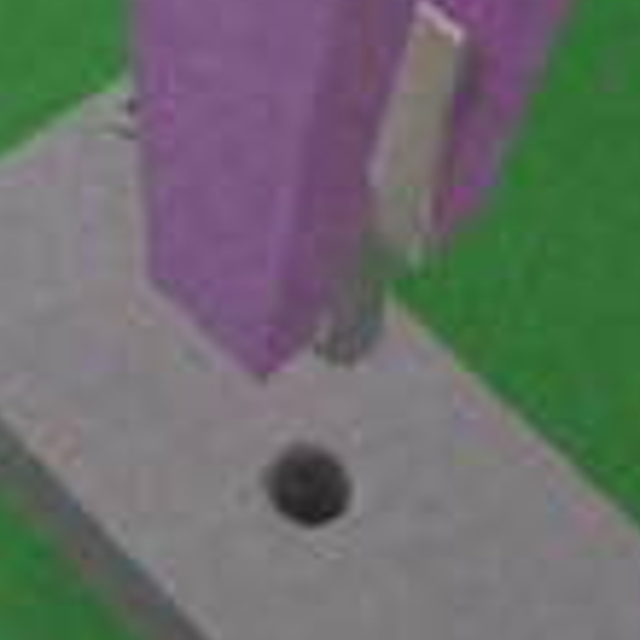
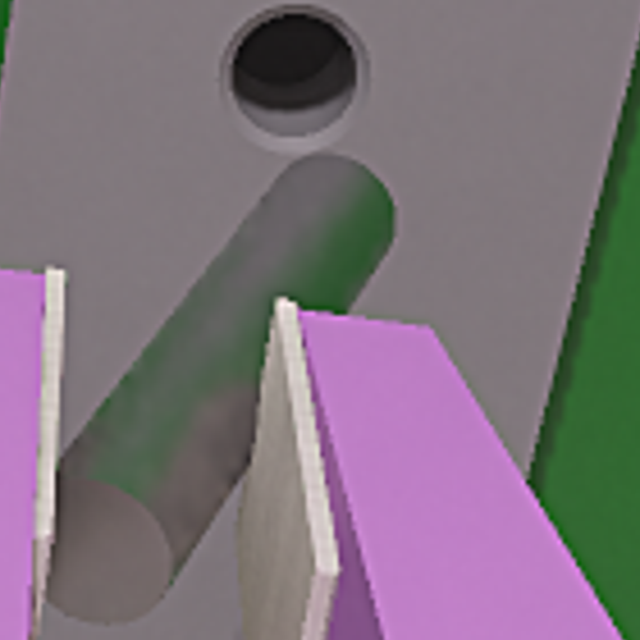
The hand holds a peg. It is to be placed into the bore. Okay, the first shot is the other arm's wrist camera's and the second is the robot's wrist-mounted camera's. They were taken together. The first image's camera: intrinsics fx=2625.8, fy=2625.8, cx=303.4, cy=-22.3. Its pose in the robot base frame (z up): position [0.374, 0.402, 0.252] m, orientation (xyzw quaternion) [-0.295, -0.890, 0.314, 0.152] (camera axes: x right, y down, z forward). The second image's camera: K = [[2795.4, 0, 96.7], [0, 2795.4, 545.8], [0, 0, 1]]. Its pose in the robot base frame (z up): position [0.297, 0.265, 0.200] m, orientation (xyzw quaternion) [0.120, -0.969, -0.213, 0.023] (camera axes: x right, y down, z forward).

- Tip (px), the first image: (343, 324)
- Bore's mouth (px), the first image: (312, 484)
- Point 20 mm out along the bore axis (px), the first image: (331, 380)
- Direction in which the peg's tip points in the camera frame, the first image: [0.04, 0.37, 0.93]
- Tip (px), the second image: (331, 216)
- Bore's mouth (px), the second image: (294, 79)
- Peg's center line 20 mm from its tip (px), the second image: (225, 364)
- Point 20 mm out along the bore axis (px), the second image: (314, 167)
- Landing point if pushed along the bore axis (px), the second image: (300, 80)
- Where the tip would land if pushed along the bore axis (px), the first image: (315, 482)
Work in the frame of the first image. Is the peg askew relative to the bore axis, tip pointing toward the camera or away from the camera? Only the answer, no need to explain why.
Away
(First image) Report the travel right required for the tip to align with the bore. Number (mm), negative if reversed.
-0.2
